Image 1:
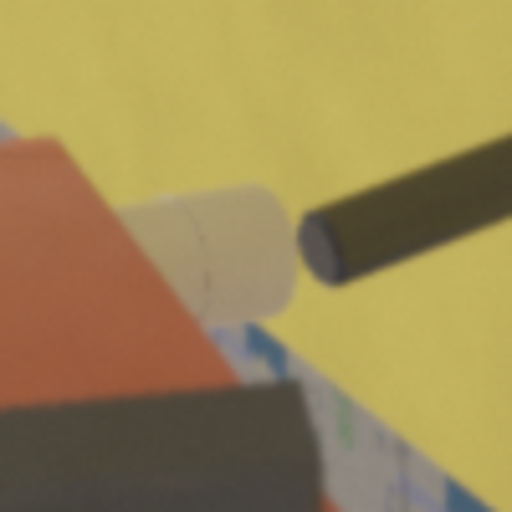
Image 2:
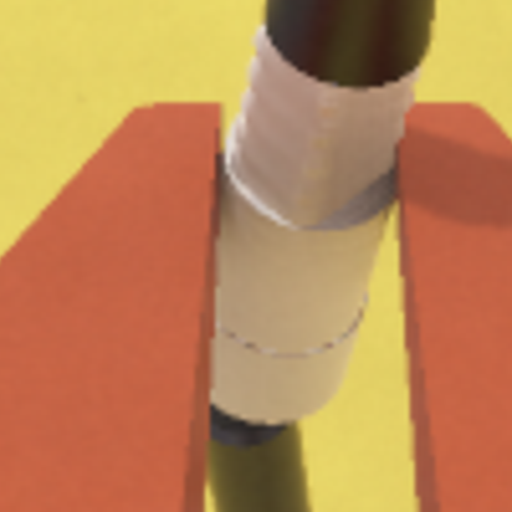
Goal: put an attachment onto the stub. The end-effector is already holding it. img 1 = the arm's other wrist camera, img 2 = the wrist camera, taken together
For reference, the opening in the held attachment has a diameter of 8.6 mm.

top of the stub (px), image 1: [315, 252]
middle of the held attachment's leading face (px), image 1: [261, 250]
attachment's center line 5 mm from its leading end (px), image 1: [215, 258]
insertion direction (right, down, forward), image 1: [0.90, -0.35, 0.28]
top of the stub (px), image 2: [244, 396]
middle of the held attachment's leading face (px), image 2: [264, 352]
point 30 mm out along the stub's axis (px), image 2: [204, 154]
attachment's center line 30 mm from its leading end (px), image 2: [326, 105]
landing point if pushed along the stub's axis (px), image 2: [270, 390]
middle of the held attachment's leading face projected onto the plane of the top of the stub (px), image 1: [311, 231]
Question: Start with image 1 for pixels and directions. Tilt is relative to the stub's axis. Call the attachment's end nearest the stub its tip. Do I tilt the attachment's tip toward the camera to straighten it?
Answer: Yes.
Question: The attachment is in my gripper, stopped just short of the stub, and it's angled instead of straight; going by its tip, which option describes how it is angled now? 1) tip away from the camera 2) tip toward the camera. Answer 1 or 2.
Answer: 1
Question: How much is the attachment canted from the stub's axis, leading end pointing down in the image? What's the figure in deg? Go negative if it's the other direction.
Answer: 10
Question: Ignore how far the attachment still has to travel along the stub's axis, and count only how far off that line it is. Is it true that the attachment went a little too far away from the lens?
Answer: No
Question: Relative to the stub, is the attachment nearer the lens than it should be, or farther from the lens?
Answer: Nearer
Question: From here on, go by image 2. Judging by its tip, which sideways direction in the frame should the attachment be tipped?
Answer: Right
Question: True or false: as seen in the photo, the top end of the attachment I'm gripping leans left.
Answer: False
